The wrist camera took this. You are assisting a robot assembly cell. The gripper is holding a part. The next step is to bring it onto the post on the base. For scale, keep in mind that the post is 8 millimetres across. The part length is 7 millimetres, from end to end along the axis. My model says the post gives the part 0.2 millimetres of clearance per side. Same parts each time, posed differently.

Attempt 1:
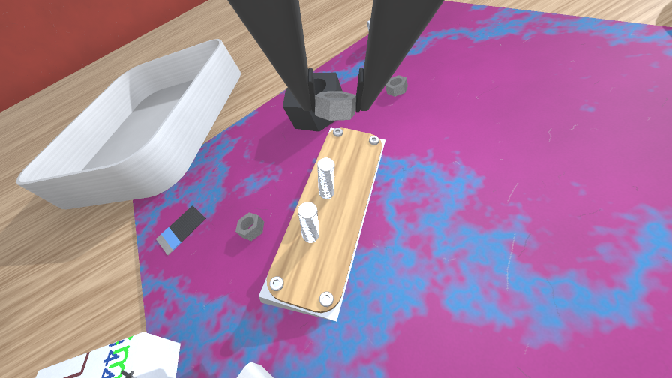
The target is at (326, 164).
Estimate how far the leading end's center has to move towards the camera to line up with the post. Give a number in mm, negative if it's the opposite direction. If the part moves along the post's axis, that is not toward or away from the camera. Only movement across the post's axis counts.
-2
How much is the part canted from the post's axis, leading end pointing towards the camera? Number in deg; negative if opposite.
+25.5

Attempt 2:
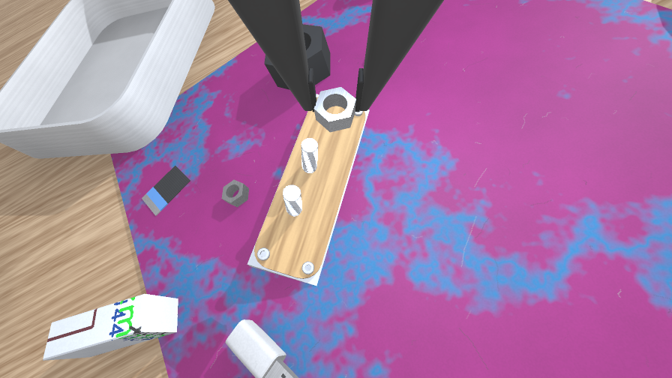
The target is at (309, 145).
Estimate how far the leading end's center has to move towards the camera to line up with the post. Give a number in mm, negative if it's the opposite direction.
-3
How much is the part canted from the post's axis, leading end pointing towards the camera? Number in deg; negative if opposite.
+0.2

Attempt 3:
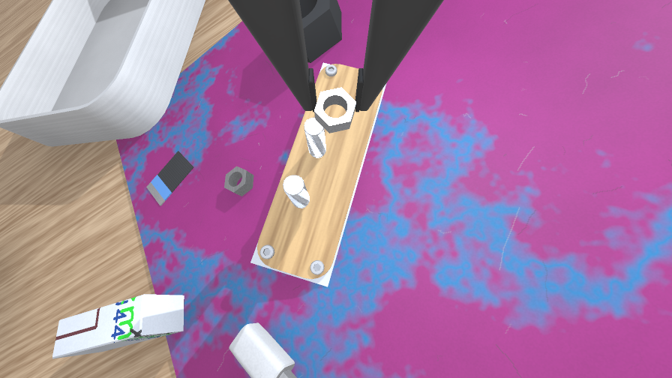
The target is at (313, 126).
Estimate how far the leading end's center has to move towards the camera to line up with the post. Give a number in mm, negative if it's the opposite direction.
0
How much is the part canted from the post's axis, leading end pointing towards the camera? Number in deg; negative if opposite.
-4.6

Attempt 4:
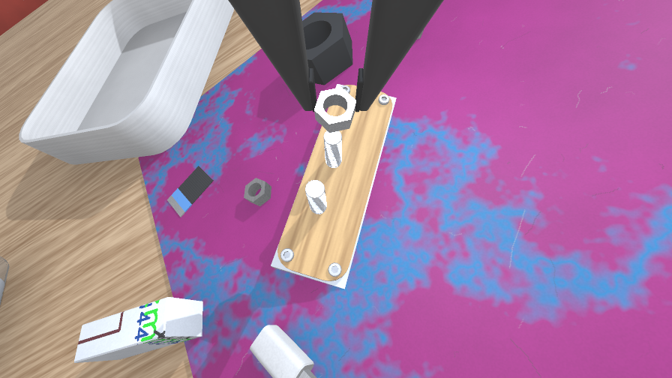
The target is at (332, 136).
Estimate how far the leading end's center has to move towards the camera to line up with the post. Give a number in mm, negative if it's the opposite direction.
-2
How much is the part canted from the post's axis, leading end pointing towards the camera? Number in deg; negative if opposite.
-5.2

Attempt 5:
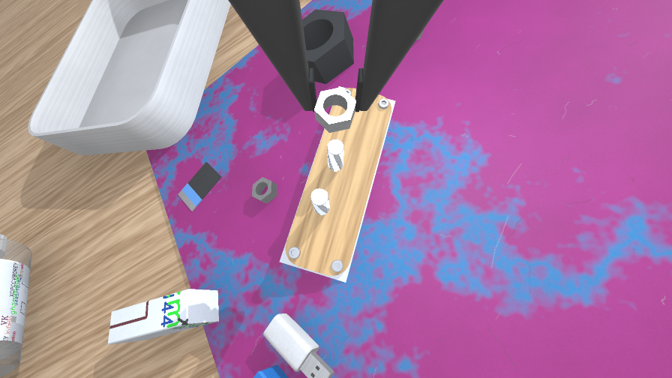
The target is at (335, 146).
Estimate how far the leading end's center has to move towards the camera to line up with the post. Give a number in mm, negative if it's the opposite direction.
0
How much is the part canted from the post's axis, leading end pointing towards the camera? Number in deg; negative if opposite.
0.0

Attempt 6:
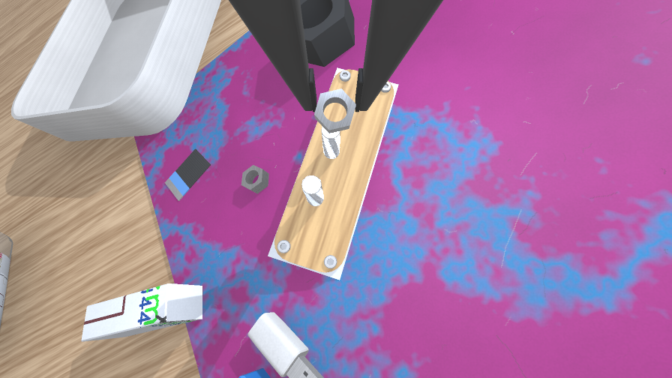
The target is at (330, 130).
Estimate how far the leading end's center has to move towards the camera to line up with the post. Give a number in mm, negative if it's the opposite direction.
0
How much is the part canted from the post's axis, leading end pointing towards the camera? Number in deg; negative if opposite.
-15.9
